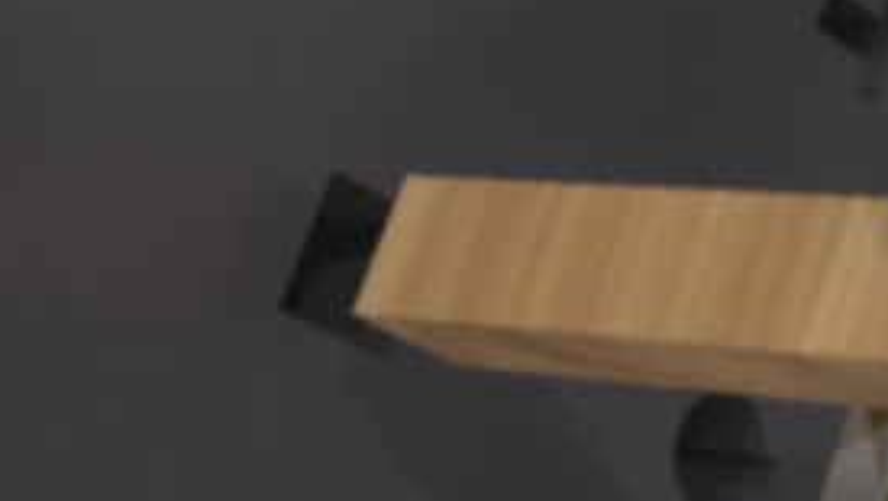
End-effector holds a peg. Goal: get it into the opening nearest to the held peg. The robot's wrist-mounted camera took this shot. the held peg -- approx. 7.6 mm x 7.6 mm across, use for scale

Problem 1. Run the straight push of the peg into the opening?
Yes. It's lined up and straight, so guide it straight in.

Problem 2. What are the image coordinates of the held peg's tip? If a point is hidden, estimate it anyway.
(428, 271)

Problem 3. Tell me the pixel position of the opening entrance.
(361, 266)

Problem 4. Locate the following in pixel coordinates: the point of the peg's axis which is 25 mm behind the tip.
(782, 297)

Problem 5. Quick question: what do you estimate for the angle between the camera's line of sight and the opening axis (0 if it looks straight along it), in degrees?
39°

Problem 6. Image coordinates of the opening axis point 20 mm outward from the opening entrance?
(626, 286)

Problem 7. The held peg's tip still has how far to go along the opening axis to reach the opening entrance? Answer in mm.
5.4 mm

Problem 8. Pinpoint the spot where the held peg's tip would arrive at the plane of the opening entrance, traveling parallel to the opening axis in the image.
(361, 266)

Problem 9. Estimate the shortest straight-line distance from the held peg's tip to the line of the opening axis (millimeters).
0.0 mm
